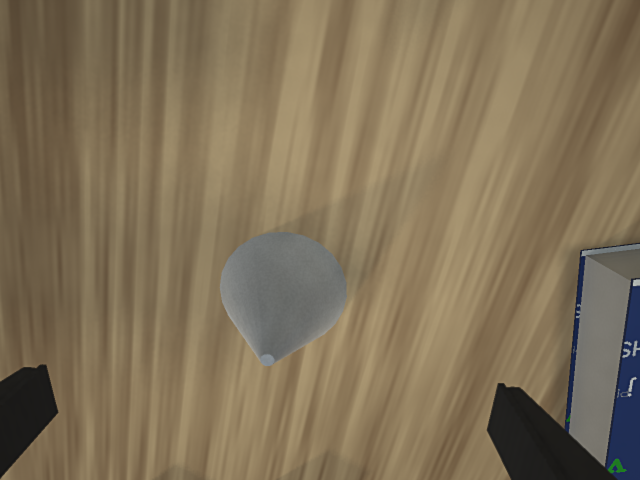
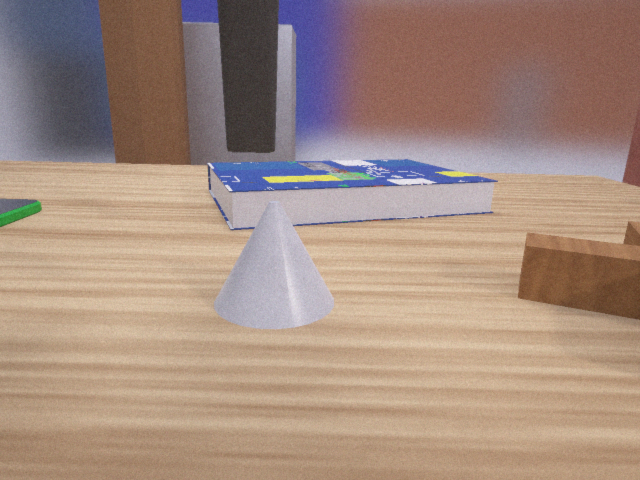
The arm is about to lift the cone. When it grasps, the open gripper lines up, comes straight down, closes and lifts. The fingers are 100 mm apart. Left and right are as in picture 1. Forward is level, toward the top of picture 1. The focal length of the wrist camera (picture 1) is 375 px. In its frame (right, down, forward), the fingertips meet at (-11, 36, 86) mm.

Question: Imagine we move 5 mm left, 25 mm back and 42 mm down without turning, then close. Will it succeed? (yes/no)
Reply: no

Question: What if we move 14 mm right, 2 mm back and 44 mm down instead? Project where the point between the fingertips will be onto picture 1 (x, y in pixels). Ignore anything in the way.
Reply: (332, 307)

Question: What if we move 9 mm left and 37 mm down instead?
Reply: (261, 313)

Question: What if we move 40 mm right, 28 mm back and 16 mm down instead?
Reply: (420, 435)

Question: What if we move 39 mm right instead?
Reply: (442, 399)
